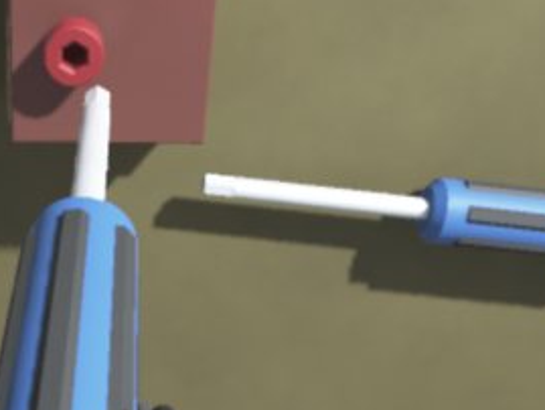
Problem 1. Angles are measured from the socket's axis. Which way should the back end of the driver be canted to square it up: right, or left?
It should be canted right.
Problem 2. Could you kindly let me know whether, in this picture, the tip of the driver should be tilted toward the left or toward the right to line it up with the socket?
The tip should be tilted toward the left.
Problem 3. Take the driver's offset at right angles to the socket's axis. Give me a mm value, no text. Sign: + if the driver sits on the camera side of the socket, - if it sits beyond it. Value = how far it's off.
-7
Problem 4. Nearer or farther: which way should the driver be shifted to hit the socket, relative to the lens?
Nearer
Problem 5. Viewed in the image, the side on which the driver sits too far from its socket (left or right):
Right
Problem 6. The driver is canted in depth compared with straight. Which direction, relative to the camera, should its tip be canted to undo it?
Away from the camera
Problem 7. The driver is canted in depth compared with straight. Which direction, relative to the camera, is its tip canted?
Toward the camera
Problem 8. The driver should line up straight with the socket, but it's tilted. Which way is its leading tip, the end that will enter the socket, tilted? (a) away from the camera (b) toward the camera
b
